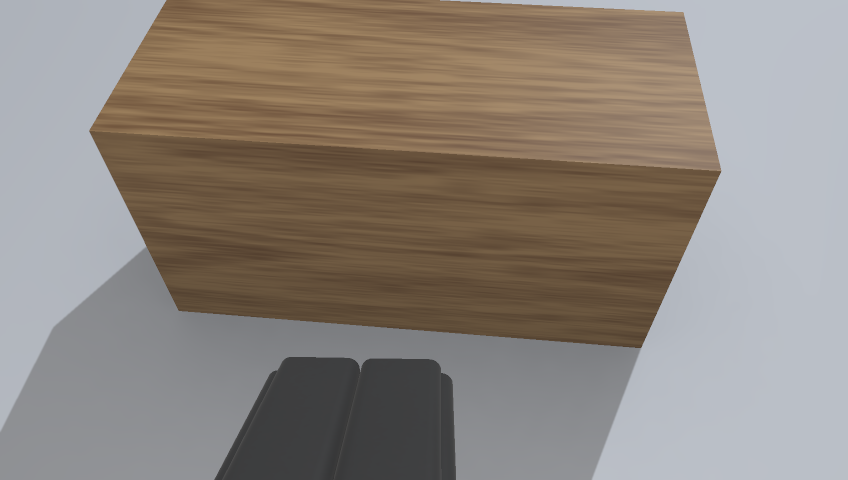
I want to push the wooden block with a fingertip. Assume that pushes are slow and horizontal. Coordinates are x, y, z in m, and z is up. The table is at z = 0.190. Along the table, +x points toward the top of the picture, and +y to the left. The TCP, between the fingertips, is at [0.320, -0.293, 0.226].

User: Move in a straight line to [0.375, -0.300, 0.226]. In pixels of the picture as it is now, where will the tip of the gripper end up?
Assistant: [413, 159]

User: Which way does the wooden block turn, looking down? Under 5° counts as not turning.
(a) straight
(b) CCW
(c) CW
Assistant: a

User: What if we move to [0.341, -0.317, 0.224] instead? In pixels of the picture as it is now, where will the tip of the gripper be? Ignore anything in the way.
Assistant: [521, 321]
